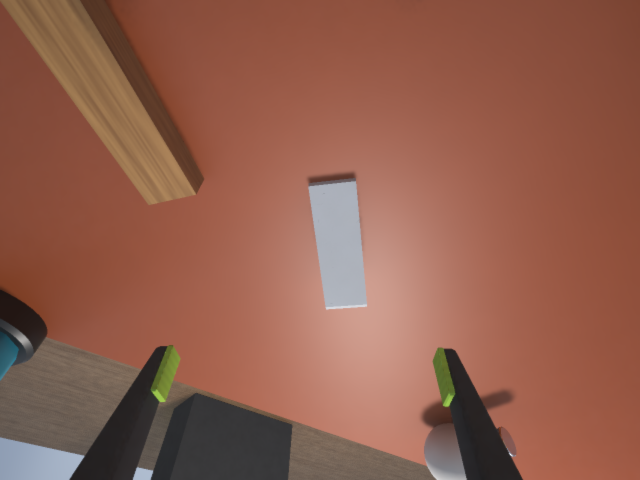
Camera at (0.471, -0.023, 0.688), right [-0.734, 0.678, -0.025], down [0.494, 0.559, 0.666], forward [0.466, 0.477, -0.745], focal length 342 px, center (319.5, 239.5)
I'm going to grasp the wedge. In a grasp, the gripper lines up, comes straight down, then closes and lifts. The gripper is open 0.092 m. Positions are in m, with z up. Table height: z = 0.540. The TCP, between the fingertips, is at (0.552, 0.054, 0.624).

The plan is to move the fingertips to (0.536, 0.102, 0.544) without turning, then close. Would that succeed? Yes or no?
Yes

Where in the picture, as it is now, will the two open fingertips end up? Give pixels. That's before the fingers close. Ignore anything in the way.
(310, 250) and (471, 249)

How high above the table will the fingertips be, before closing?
0.004 m

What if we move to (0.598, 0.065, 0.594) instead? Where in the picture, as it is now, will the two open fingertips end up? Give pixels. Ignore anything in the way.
(166, 337) and (349, 339)

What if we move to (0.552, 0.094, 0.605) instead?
(267, 348) and (470, 349)

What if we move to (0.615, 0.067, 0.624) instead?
(128, 408) and (326, 411)
